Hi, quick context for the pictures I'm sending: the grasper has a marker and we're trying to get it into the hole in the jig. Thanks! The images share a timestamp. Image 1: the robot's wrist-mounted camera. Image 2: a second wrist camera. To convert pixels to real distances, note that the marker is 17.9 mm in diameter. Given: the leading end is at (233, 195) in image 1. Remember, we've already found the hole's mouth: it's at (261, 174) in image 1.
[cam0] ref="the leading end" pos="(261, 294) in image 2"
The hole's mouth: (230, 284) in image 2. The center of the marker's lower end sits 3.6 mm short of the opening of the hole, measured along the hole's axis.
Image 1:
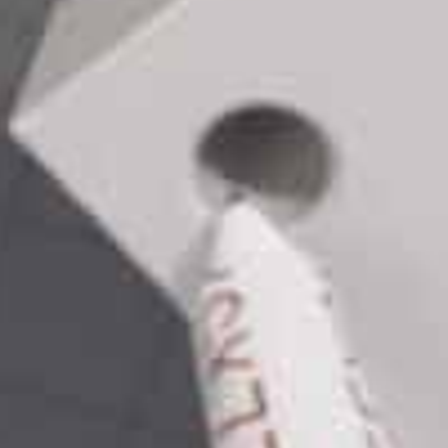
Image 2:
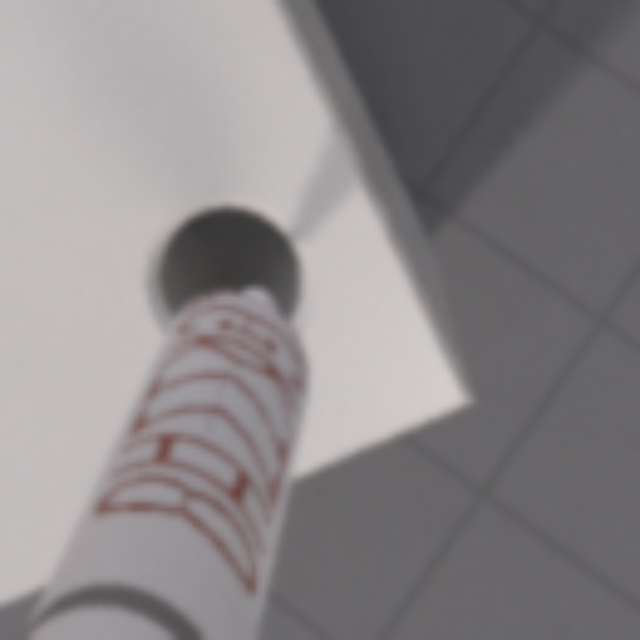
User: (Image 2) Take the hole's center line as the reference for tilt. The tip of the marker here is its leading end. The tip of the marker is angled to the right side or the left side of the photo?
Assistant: It is angled to the right side.
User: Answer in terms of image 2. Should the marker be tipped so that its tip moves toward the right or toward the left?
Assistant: Its tip should move toward the left.
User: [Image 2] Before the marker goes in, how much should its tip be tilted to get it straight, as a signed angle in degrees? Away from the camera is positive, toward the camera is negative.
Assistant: -6°
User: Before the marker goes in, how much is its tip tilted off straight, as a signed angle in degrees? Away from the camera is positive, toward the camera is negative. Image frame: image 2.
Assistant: +6°
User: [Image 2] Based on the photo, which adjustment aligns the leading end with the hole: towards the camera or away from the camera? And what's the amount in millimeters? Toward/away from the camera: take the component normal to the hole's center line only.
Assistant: 0 mm
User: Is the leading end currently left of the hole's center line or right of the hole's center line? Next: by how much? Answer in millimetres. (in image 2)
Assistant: right, 4 mm
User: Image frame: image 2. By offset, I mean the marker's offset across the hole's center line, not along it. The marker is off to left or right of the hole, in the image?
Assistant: Right
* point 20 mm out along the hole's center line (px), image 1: (260, 243)
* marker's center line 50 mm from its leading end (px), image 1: (294, 427)
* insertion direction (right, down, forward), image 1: [-0.07, -0.34, 0.94]
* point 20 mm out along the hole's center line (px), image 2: (232, 356)
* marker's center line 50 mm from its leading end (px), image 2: (207, 453)
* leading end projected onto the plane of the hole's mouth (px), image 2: (261, 281)
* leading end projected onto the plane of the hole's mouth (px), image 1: (234, 183)
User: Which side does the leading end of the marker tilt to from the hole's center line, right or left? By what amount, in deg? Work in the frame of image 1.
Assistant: left, 9°
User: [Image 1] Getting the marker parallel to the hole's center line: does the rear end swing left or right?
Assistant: left
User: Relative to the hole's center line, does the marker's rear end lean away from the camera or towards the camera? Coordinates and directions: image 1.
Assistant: away
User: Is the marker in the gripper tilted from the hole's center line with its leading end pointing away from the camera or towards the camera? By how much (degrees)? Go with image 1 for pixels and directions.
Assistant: towards, 4°
